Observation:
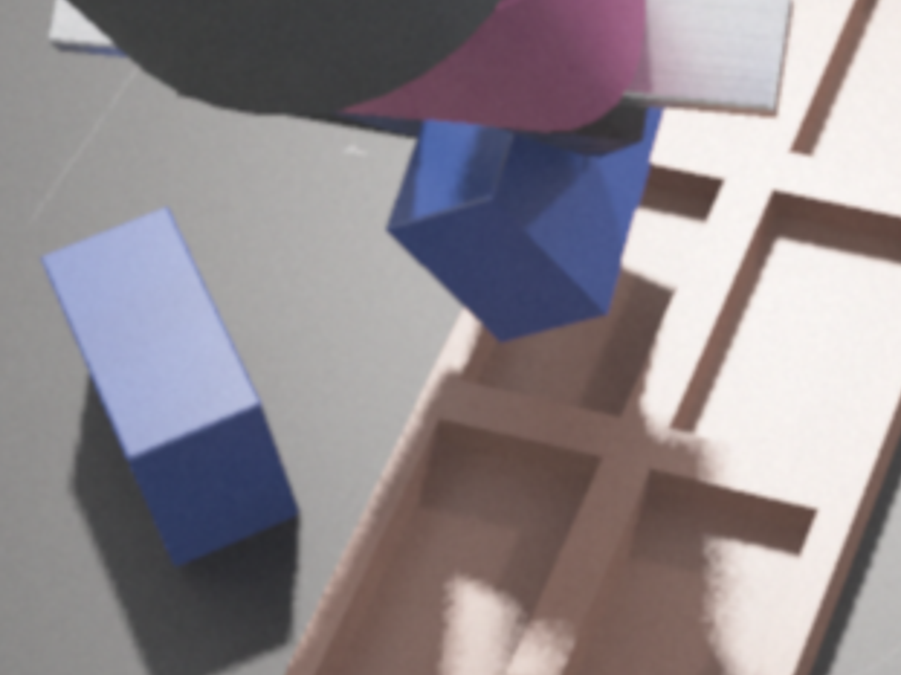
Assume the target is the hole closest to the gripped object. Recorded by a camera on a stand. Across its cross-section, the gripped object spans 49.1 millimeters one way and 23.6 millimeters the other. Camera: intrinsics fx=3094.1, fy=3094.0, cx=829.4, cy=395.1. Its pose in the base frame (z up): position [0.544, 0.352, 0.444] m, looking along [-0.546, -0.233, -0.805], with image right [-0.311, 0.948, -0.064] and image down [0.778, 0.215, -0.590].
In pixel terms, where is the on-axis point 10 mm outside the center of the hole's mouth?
(588, 241)
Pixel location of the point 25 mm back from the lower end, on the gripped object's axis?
(502, 133)
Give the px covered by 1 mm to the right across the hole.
5.6
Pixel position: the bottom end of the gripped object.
(586, 221)
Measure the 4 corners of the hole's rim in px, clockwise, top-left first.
(571, 145), (727, 178), (620, 417), (457, 379)
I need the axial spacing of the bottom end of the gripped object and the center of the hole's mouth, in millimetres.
15 mm
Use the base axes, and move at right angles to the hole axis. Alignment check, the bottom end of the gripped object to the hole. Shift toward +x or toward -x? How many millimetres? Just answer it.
+x, 1 mm
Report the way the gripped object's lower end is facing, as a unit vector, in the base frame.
[-0.06, 0.48, -0.87]
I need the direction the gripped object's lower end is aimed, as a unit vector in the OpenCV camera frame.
[0.53, 0.57, 0.63]
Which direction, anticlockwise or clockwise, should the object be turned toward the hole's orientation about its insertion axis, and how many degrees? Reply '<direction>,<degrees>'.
clockwise,8
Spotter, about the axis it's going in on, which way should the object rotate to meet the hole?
Clockwise
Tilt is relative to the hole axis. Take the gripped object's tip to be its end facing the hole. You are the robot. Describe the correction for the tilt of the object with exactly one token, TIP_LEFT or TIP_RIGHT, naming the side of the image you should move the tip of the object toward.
TIP_LEFT
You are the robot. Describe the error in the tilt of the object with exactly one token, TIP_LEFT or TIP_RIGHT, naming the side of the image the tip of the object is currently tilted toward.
TIP_RIGHT
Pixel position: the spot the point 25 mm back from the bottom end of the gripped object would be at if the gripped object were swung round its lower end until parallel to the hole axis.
(568, 128)
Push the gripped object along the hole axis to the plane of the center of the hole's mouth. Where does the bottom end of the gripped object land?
(597, 273)
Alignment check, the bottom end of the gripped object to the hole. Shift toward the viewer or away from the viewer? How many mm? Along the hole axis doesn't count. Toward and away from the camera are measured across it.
Toward, 1 mm
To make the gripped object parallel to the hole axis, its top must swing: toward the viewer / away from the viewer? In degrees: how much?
Toward, 12°
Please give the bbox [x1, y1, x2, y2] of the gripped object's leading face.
[504, 104, 666, 342]
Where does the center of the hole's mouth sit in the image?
(595, 276)
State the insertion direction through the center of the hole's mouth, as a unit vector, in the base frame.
[0.00, 0.00, -1.00]
